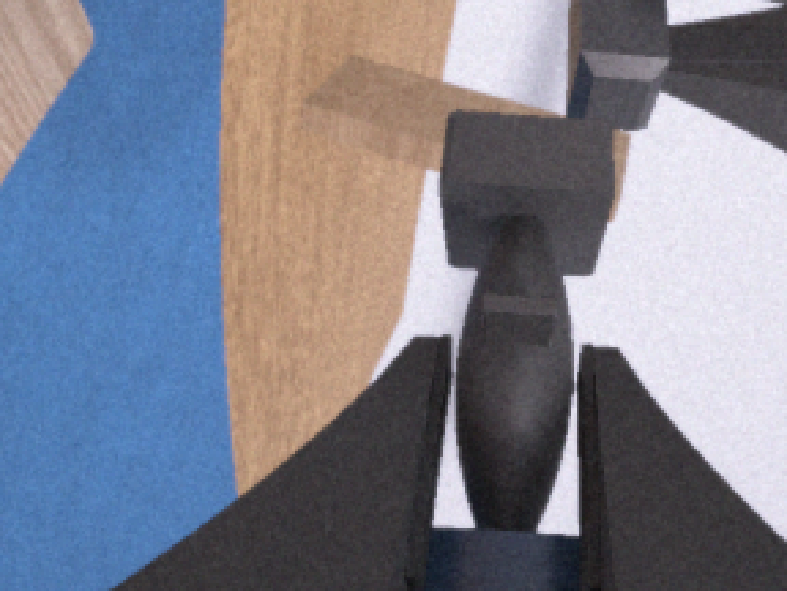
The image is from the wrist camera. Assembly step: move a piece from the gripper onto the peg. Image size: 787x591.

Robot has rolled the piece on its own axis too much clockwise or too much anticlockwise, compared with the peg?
anticlockwise

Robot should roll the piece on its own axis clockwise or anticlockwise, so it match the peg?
clockwise

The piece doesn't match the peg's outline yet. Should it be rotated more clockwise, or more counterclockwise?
It should be rotated more clockwise.

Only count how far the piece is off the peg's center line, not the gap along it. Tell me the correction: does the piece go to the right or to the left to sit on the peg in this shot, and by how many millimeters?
To the right, 10 millimeters

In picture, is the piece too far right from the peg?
No

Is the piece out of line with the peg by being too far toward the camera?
Yes

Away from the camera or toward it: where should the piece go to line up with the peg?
Away from it
